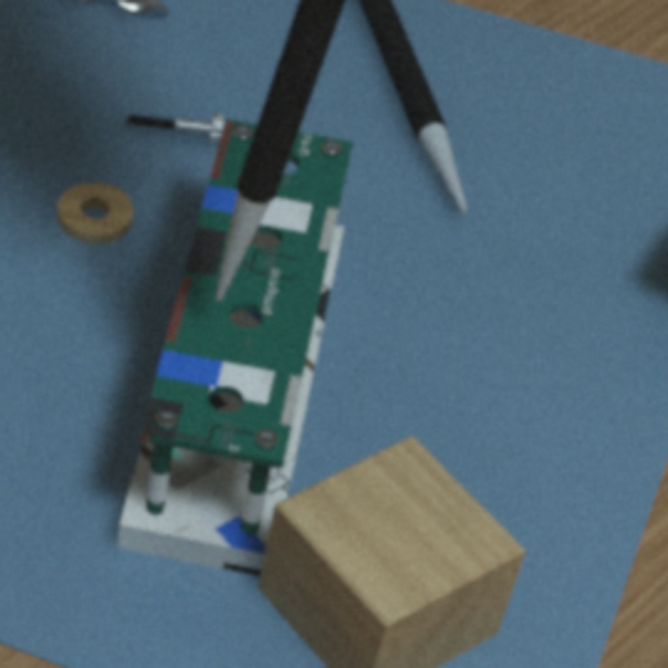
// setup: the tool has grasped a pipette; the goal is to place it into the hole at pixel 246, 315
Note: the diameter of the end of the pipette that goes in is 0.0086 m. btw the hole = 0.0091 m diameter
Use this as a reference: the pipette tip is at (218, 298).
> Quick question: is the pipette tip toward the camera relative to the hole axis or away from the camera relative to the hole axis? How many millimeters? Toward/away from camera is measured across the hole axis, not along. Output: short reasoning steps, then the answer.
Bottom at (218, 298), hole at (246, 315)
Gap along the axis ≈ 13.8 mm
Pushed straight in, it lands at (212, 336)
Its miss has a component of 25.8 px toward the camera
Scale that way ≈ 2.76 px/mm
Offset = 25.8 / 2.76 = 9.3 mm
Answer: 9.3 mm toward

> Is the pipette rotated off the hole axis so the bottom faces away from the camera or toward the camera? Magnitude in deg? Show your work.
Bottom at (218, 298)
50 mm back along its center line: (273, 140)
If it were straight, that would be at (240, 149)
The difference has a component of 15.9 px away from the camera
At about 2.81 px/mm, that's 15.9 / 2.81 = 5.7 mm
Its tail end leans asin(5.7 / 50) = 7° that way, so its bottom points toward the camera
Answer: 7° toward

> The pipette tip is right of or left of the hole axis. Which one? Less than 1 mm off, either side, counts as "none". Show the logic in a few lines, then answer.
Bottom at (218, 298), hole at (246, 315)
Gap along the axis ≈ 13.8 mm
Pushed straight in, it lands at (212, 336)
Its miss has a component of 30.1 px left
Scale that way ≈ 3.87 px/mm
Offset = 30.1 / 3.87 = 7.8 mm
Answer: left

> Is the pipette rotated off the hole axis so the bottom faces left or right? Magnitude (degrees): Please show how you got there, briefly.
Bottom at (218, 298)
50 mm back along its center line: (273, 140)
If it were straight, that would be at (240, 149)
The difference has a component of 30.8 px right
At about 4.24 px/mm, that's 30.8 / 4.24 = 7.3 mm
Its tail end leans asin(7.3 / 50) = 8° that way, so its bottom points left
Answer: 8° left

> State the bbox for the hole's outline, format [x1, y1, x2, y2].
[229, 302, 263, 327]
